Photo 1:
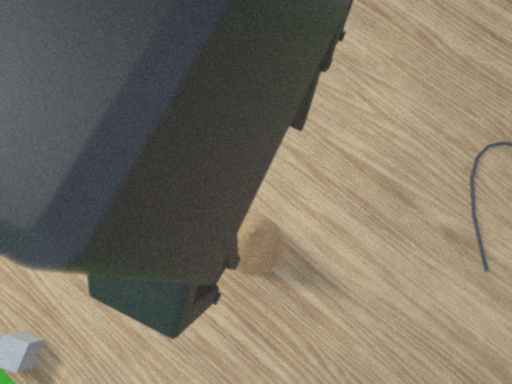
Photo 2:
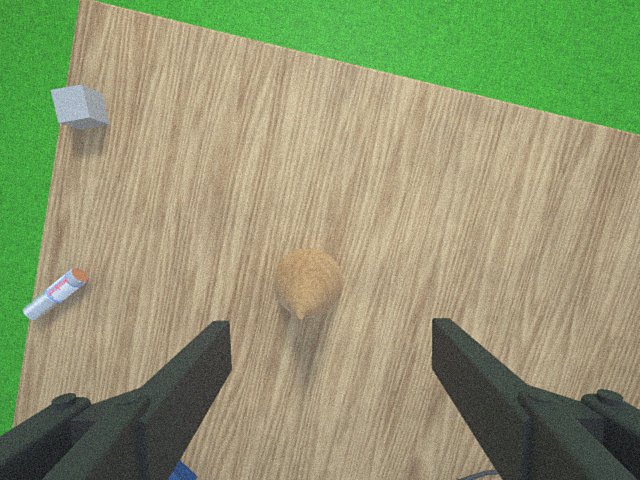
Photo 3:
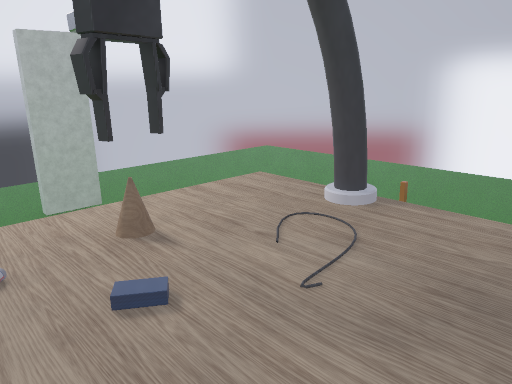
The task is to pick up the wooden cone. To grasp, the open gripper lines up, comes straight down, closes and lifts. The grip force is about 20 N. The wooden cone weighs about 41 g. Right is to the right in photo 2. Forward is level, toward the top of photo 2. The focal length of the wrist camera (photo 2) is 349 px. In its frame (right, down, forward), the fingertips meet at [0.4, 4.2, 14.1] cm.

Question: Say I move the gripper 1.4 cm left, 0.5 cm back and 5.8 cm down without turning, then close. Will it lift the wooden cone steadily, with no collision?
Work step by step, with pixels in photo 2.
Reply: Open fingertips: [235, 313] and [376, 312]
Their height above the table: 7.5 cm
Way in: clear.
The fingers overlap it by 0.5 cm from their tips.
Width at the pads: 0.7 cm
Once gripped, the pads press on it about 20° from head-on.
Weight: about 41 g
Center of mass: [306, 289], 0.0 cm horizontally from the middle of where it's gripped
The pads can hold that.
Answer: Yes.

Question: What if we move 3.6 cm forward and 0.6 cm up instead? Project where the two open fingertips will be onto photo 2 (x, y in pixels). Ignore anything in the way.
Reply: [223, 261] and [440, 258]

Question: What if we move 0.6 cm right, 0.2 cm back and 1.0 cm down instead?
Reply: [251, 340] and [439, 338]
